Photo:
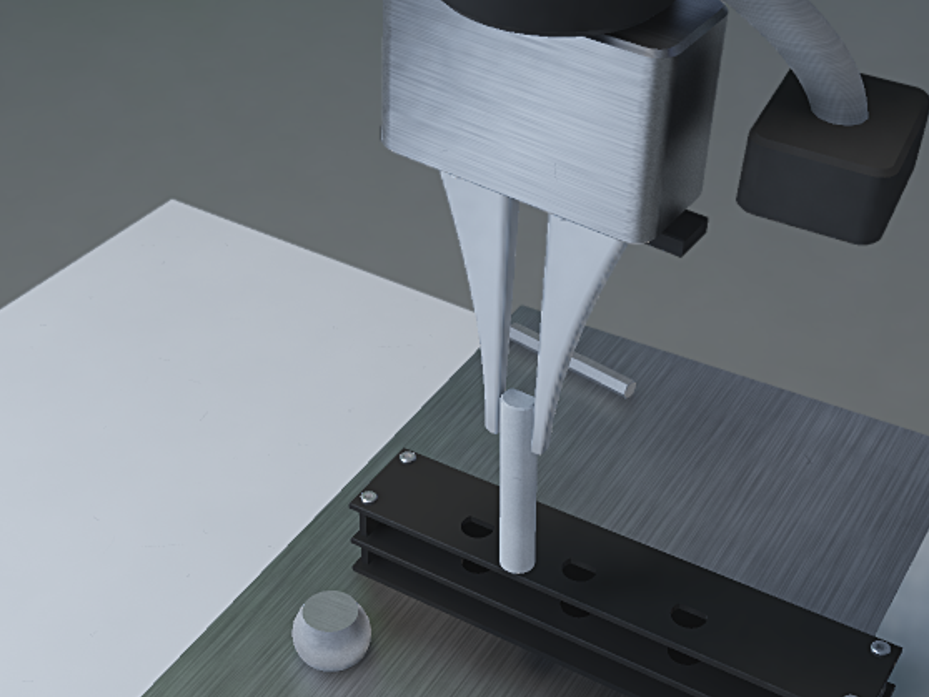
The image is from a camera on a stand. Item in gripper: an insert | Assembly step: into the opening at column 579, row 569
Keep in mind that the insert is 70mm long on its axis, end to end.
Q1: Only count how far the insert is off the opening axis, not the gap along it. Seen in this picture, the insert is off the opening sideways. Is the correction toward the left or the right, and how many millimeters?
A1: Toward the right, 21.0 mm

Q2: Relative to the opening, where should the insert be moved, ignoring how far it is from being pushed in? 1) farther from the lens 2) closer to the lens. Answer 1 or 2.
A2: 1

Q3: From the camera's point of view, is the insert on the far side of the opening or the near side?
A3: The near side
